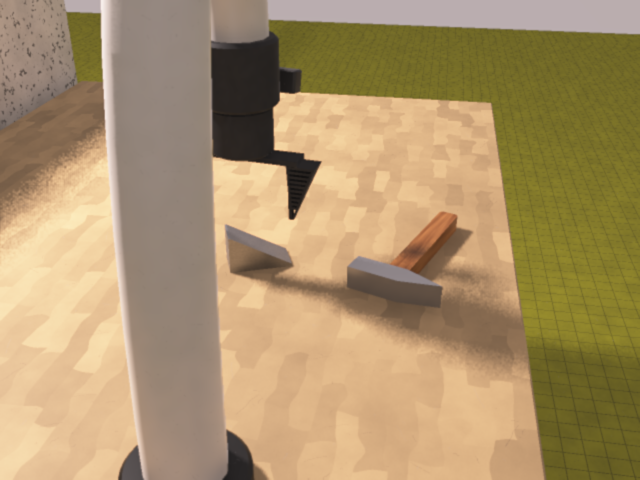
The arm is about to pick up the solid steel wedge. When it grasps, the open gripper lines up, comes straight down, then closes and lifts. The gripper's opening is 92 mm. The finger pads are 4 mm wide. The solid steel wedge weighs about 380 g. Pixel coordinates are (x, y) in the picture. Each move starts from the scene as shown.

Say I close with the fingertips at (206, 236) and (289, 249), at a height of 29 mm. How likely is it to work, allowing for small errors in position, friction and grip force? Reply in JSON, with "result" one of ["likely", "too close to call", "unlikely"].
{"result": "unlikely"}

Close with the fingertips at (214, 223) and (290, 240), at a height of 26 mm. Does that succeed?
No
